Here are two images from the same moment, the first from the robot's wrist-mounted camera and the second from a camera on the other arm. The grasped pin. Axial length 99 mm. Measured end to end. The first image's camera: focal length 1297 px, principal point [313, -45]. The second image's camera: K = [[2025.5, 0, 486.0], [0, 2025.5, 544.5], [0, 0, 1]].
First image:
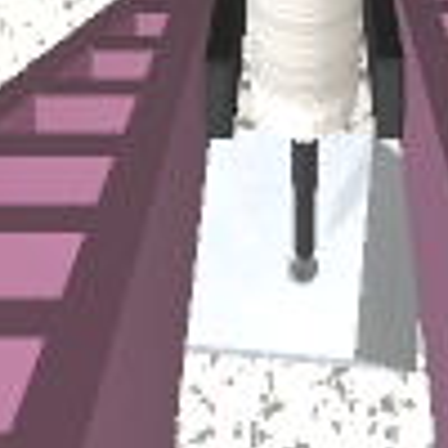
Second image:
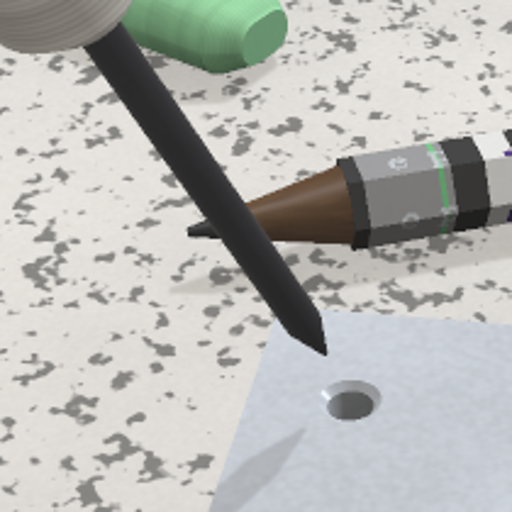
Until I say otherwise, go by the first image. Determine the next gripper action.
Swing the grasped pin's back end 22° toward the bottom of the picture and 10° further from the camera, pivoting on its leading end. Shift the grasped pin 0.6 mm toward the bottom of the picture and 1.5 mm further from the camera. Then push it straight in.
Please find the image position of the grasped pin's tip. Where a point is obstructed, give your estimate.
[304, 261]
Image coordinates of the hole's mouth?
[303, 266]
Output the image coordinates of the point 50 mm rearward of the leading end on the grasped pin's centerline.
[304, 33]
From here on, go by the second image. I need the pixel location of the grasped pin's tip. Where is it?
[325, 353]
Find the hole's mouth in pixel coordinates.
[350, 399]
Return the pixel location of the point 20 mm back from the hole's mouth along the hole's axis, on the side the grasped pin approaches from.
[334, 173]
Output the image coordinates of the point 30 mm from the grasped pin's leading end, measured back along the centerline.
[139, 87]
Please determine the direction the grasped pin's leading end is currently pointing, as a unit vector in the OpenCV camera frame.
[0.31, 0.46, 0.83]
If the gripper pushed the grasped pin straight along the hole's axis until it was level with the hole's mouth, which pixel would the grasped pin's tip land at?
[328, 399]
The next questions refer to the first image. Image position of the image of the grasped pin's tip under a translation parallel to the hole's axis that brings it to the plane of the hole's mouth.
[315, 265]
